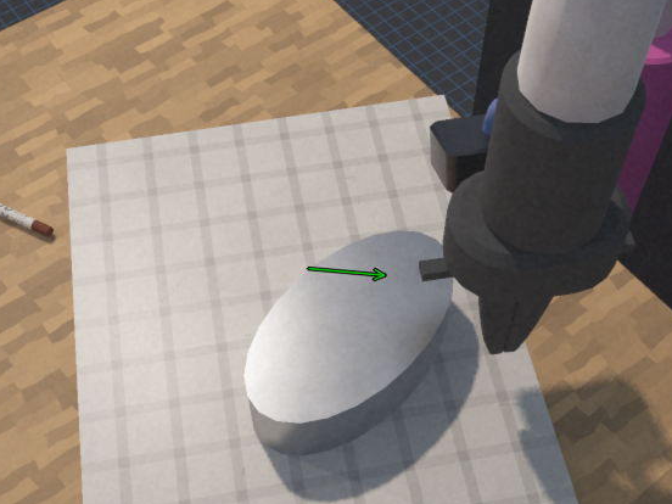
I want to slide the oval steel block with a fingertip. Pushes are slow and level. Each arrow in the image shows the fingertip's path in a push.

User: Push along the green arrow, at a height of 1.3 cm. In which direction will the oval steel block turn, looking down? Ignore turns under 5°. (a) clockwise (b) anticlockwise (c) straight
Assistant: a
